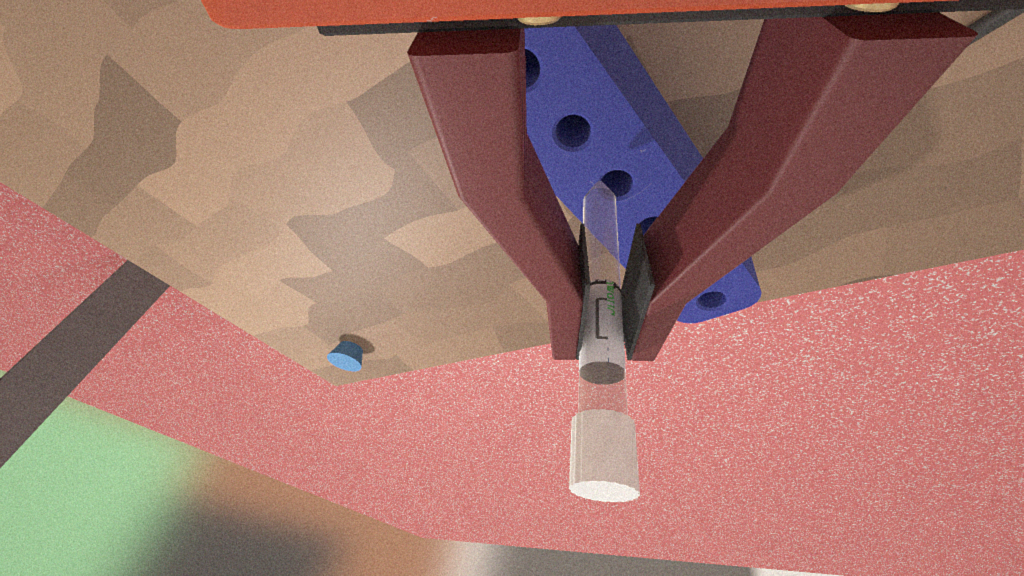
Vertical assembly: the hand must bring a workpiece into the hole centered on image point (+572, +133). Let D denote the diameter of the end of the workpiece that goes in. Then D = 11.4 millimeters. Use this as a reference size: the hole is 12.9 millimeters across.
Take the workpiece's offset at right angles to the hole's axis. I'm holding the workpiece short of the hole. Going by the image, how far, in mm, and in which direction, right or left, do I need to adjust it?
11.6 mm, left
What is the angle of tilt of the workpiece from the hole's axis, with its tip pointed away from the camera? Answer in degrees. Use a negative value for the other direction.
0
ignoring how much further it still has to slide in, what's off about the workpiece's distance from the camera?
it's too far
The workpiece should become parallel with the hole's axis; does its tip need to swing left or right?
Right
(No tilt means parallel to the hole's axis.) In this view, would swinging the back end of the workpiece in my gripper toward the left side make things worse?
No
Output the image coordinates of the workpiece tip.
[599, 184]
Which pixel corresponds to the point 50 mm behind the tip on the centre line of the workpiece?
[600, 283]
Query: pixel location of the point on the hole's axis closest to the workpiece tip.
[570, 147]
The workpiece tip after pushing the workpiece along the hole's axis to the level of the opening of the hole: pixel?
[600, 169]
